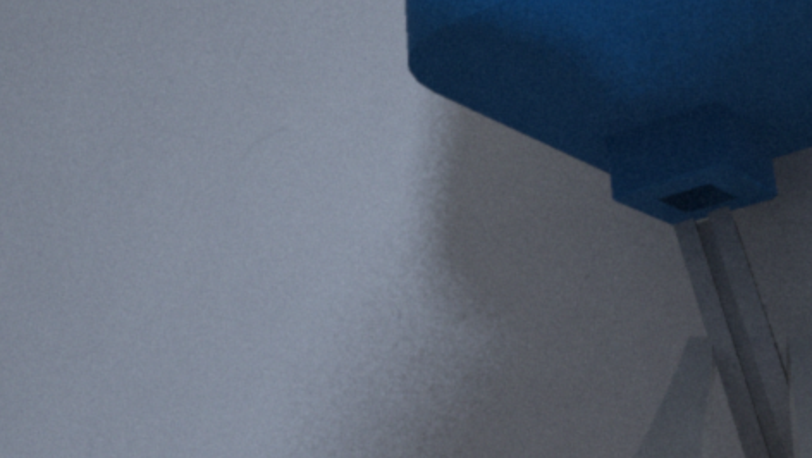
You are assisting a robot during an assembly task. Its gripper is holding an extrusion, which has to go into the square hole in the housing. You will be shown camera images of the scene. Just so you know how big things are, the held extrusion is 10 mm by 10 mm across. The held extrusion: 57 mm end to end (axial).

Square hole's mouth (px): (697, 198)
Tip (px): (705, 225)
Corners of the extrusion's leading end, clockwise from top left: (673, 225), (727, 205), (737, 225), (685, 243)
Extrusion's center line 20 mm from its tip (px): (739, 329)
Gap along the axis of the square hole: 4.0 mm
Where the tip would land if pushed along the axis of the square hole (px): (703, 203)

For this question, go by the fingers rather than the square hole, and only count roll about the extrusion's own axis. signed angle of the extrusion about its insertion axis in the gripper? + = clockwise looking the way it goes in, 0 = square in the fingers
-8°

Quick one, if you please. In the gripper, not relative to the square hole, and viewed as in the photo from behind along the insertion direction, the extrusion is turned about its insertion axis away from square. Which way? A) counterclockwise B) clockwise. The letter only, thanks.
A

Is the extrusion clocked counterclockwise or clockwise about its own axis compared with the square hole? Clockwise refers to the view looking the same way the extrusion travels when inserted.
Clockwise

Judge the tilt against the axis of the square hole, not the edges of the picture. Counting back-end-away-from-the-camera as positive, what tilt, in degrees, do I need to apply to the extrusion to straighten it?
6 degrees

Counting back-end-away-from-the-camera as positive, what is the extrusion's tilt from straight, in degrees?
-6 degrees

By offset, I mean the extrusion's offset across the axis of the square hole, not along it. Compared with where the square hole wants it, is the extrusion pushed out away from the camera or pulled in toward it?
Pushed out

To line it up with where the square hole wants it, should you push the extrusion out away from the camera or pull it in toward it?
Pull in

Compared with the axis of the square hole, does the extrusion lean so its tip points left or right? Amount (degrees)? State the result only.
Left, 10°

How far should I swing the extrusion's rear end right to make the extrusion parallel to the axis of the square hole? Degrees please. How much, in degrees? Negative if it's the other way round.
-10
